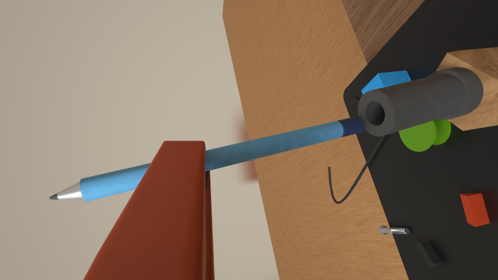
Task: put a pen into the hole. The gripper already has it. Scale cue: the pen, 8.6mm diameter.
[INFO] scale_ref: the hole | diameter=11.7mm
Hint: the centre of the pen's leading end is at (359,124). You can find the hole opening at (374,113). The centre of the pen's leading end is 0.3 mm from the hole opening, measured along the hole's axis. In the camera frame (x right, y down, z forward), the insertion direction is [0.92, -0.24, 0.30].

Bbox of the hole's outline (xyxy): [365, 101, 384, 125]
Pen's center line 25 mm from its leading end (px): (318,134)
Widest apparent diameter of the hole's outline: 25 px
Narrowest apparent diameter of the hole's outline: 19 px
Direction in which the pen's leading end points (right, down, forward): [0.93, -0.21, 0.31]
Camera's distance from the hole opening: 14.0 cm
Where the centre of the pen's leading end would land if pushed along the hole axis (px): (359,124)
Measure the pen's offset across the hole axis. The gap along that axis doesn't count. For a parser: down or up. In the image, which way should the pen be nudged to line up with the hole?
up
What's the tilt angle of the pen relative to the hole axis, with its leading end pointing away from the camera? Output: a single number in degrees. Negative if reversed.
1
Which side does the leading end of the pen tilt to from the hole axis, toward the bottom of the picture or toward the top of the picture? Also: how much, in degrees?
2° down
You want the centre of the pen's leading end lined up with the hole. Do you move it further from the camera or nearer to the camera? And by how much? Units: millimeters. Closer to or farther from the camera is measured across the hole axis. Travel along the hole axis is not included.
11.5 mm nearer
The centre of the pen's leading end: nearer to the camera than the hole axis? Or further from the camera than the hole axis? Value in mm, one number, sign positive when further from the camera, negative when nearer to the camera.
11.5
